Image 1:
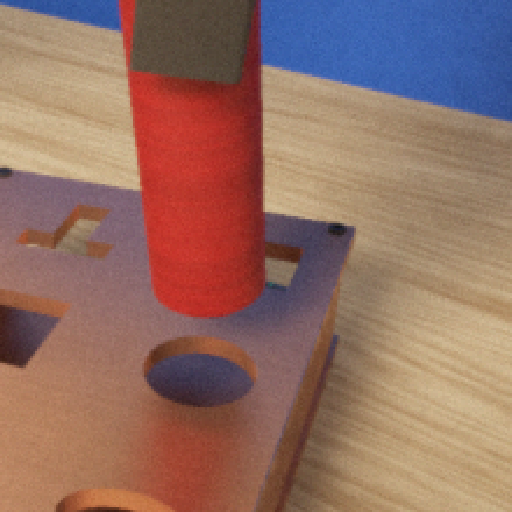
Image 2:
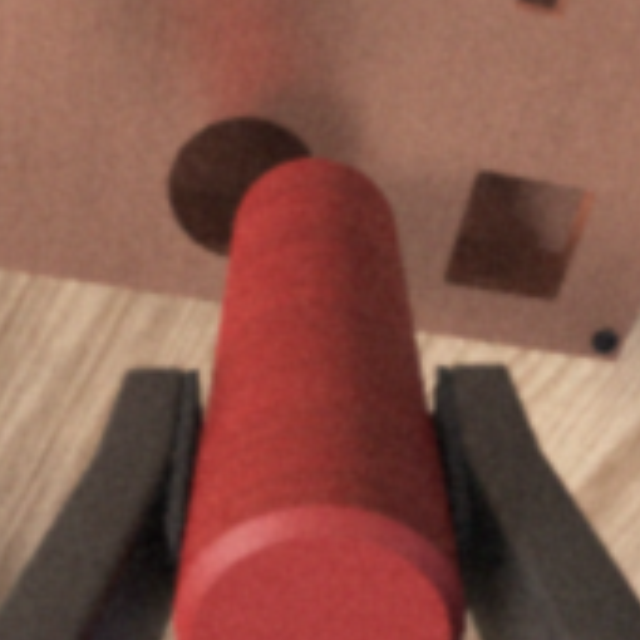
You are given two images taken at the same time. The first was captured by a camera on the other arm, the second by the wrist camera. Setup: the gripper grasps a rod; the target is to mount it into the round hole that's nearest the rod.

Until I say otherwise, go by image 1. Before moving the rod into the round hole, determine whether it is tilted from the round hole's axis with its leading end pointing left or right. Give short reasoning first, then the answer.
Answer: Leading end at [208, 286]
50 mm back along its center line: [197, 119]
If it were straight, that would be at [218, 110]
The difference has a component of 21.0 px left
At about 4.29 px/mm, that's 21.0 / 4.29 = 4.9 mm
Its back end leans asin(4.9 / 50) = 6° that way, so its leading end points right
So: Right

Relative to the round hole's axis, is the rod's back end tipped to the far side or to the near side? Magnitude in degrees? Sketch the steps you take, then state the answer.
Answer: If it were straight, the rod would be seen about 56° from end-on
It's seen about 52° from end-on
Its back end leans 56 - 52 = 4° to the near side, so its leading end points to the far side
So: Near side, 4°

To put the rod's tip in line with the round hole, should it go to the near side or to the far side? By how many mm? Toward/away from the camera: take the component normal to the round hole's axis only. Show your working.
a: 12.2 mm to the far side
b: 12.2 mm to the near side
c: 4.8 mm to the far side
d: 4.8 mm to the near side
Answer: Image 1: leading end at [208, 286], round hole at [199, 369]
Image 2: leading end at [315, 233], round hole at [244, 190]
Let g be the gap along the axis, d the offset away from image 1's camera, and s the offset to the right in image 1
s ≈ 1.2 mm
In image 1 it looks 22.3 mm out along the axis: 0.78 g + 0.62 d = 22.3
In image 2 it looks 12.2 mm across the axis (right is positive): 1.0 d - 0.03 s = 12.2
Solving: g = 18.9 mm, d = 12.2 mm
So: b
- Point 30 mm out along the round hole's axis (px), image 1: [204, 275]
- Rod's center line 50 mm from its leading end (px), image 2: [317, 353]
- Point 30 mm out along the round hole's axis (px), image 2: [252, 260]
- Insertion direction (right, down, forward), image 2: [-0.11, -0.57, 0.81]
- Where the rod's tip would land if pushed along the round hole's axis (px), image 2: [306, 191]
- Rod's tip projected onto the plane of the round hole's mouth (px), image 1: [205, 342]

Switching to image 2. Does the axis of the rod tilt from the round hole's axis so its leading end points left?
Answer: No

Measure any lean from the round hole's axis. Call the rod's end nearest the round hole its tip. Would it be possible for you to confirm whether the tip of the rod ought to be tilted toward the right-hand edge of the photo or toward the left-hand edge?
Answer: It ought to be tilted toward the left-hand edge.
